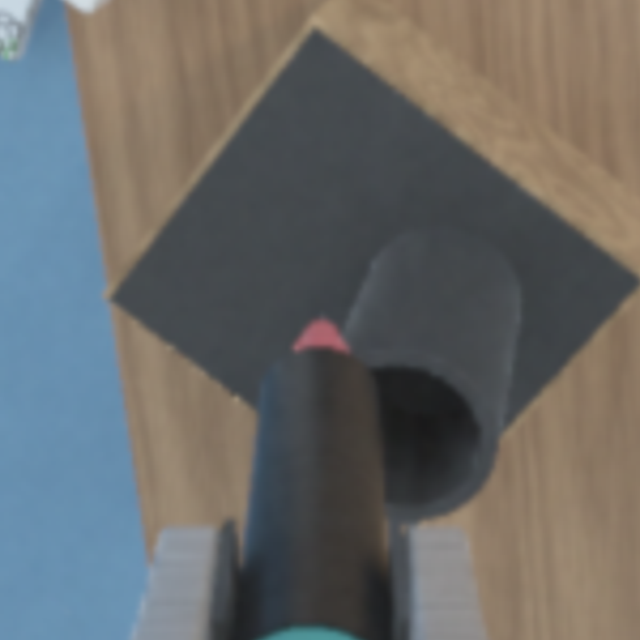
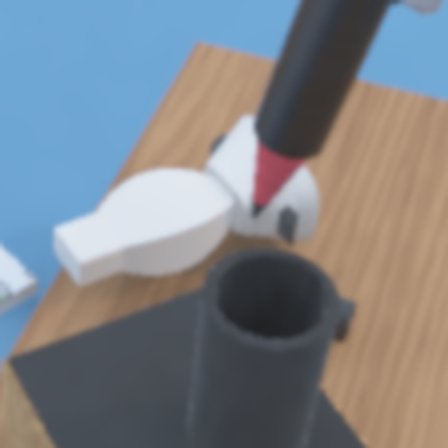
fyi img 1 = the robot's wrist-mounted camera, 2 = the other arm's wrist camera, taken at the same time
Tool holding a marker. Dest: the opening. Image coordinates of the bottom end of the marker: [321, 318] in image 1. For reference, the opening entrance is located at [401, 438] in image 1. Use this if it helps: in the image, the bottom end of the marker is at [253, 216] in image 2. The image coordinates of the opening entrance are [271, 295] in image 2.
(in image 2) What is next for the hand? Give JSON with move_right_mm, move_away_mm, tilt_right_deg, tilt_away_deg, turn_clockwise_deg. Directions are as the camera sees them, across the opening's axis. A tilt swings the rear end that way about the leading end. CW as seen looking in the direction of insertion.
{"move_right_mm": 6.4, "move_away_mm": -21.6, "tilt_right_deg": -10, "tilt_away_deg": 3, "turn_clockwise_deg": 0}
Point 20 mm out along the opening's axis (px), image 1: [380, 508]
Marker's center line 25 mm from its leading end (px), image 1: [319, 396]
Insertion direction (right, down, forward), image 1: [0.18, -0.28, 0.94]
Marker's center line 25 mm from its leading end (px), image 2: [287, 136]
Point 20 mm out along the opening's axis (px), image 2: [283, 226]
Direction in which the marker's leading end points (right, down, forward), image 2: [-0.16, 0.60, 0.78]
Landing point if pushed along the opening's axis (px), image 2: [253, 220]
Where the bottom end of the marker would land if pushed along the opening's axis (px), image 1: [323, 314]
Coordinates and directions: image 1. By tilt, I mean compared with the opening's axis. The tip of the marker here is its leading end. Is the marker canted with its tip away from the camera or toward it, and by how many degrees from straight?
Tip away from the camera, 3°
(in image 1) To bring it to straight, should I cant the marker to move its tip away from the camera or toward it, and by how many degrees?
Tip toward the camera, 3°
